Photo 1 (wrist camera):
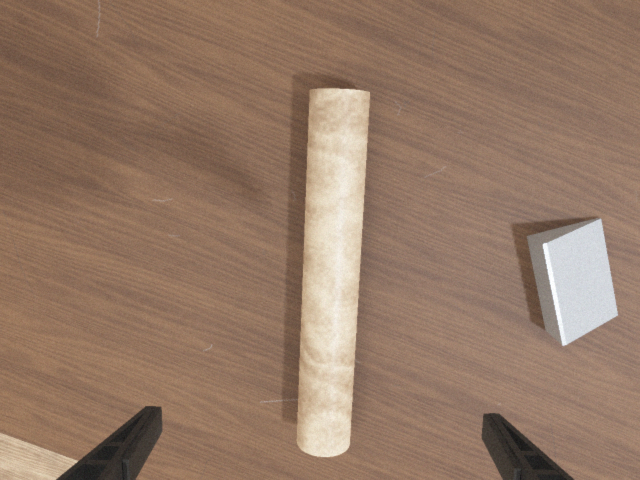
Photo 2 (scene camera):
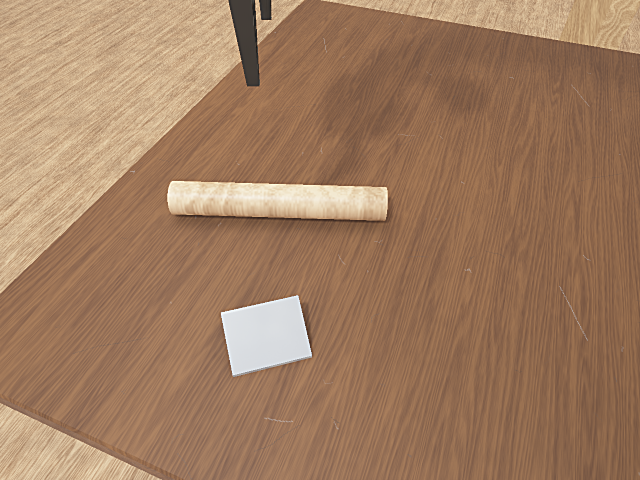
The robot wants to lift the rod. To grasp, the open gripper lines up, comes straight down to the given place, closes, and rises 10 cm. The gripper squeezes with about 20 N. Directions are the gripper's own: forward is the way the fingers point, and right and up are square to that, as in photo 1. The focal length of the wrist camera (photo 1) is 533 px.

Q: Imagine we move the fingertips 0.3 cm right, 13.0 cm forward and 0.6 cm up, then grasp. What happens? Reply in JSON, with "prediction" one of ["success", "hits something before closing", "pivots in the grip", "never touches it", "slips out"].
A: {"prediction": "slips out"}

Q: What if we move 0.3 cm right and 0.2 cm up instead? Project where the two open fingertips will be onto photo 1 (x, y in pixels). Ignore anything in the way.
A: (171, 410) and (492, 417)
